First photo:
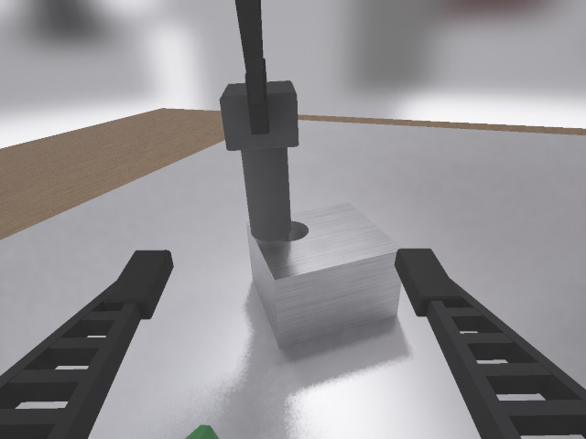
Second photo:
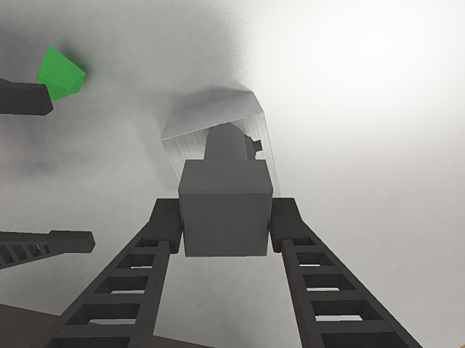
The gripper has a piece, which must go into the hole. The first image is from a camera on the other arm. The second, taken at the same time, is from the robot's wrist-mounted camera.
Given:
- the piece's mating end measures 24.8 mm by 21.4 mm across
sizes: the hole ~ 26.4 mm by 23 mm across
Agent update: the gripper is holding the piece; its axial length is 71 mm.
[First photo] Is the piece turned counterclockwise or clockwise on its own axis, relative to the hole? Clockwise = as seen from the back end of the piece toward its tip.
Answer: clockwise
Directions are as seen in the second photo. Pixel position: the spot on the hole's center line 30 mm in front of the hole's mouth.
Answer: (242, 178)
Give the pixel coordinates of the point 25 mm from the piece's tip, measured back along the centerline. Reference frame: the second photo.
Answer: (225, 162)
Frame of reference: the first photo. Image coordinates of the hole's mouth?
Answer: (287, 230)
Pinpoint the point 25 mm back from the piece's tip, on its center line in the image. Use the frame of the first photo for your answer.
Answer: (267, 186)
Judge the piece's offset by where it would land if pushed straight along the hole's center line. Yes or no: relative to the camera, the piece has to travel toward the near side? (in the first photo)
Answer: No
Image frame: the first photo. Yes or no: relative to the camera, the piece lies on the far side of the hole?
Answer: No
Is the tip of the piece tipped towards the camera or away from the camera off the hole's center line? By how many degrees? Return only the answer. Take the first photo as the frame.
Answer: 3° away
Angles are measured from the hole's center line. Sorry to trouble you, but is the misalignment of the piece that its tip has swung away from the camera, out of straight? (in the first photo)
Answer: Yes
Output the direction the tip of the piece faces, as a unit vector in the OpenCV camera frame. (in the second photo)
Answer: [-0.02, -0.51, 0.86]
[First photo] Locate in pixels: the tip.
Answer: (271, 229)
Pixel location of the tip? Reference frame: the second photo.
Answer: (225, 141)
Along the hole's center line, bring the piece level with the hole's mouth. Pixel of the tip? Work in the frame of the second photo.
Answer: (225, 137)
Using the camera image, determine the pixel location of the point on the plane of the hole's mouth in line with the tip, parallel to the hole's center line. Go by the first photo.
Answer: (271, 238)
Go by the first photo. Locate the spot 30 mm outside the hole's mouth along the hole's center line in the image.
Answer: (285, 179)
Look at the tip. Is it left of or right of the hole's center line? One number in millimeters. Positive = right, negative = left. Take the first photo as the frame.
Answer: -9
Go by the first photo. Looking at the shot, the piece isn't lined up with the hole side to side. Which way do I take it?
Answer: Right
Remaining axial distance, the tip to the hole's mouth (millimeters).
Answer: 5 mm
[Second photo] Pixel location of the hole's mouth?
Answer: (237, 151)
